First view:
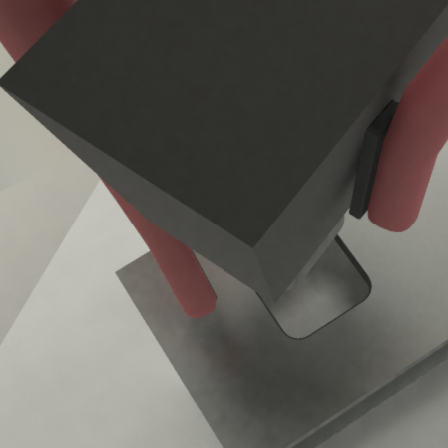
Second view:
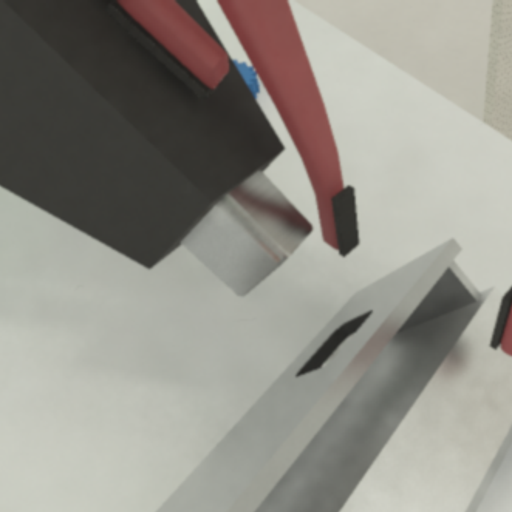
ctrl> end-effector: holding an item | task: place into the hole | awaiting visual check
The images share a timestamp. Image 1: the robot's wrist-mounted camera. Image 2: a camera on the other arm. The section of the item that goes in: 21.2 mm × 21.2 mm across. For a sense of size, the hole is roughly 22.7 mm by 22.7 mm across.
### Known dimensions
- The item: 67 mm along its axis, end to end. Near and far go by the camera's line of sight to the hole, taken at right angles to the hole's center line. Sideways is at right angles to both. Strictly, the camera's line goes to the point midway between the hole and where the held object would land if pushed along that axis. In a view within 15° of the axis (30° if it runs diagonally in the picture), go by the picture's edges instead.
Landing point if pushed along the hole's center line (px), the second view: (346,332)
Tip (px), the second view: (278,262)
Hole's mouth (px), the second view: (333,343)
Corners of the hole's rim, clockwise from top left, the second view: (338,326), (376,308), (327,364), (292,378)
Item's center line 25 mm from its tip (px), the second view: (201,186)

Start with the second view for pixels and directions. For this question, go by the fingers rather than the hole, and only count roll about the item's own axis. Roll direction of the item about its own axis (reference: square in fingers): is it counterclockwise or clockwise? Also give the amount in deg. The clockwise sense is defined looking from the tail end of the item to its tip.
0.0 degrees
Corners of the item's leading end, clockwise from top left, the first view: (267,171), (347,220), (289,295), (209,242)
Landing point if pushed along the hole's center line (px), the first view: (287,275)

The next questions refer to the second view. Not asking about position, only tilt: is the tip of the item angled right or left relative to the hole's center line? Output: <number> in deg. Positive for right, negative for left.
1.5

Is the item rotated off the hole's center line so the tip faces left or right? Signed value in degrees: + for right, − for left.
1.5

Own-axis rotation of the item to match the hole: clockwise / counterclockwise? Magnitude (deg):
21.5 degrees clockwise

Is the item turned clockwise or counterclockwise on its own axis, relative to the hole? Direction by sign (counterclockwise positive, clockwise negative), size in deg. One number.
21.5
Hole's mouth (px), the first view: (308,278)

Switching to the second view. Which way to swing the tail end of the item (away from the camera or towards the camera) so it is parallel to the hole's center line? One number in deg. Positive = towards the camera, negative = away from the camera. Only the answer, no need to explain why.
-2.5

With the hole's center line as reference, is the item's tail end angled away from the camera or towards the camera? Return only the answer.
Towards
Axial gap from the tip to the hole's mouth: 25.8 mm
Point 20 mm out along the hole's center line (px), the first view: (303,245)
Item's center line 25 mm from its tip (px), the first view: (270,170)
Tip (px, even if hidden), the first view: (278,231)
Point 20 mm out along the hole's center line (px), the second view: (281,291)

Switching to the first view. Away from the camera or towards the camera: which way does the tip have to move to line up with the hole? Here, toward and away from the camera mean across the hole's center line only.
Towards

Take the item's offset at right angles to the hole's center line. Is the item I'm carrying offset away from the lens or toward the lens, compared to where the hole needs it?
It's offset away from the lens.
